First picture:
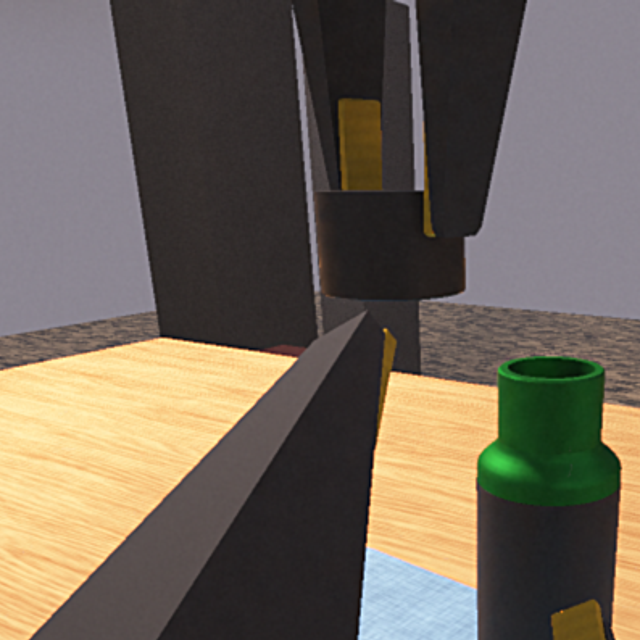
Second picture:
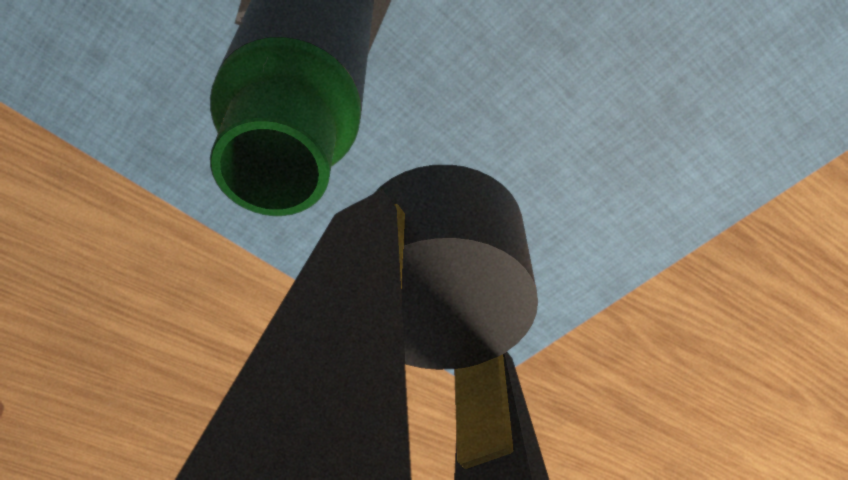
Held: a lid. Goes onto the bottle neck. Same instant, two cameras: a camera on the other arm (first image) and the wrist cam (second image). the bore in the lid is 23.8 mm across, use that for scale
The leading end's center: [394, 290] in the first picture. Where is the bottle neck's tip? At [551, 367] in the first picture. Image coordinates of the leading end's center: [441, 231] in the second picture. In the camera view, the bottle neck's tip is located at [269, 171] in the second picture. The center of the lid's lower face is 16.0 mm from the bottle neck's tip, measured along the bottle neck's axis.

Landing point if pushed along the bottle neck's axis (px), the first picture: [397, 369]
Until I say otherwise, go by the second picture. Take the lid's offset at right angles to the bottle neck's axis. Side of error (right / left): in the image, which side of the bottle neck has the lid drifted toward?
Right
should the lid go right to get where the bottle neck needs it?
no
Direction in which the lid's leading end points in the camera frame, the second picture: [-0.02, -0.64, 0.77]
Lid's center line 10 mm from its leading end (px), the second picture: [443, 270]
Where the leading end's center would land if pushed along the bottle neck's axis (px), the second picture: [438, 178]
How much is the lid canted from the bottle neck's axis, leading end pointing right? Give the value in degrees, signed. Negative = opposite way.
0.0
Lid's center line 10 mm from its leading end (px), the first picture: [392, 238]
